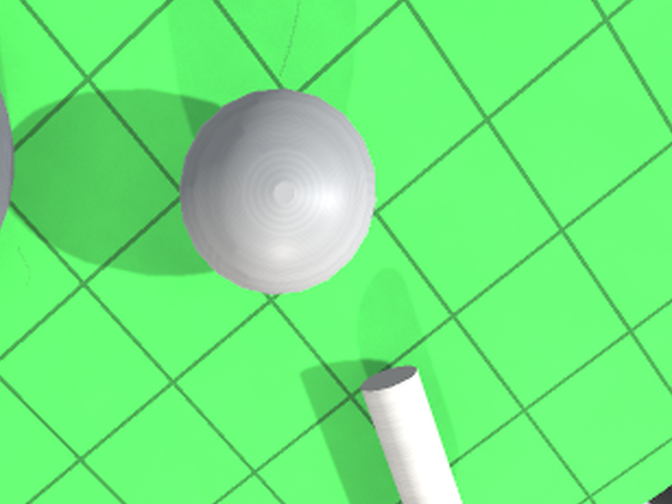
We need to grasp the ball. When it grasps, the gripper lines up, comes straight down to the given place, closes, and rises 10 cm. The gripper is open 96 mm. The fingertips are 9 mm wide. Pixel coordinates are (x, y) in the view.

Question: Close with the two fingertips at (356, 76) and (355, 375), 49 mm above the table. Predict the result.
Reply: It slips out as the fingers close.
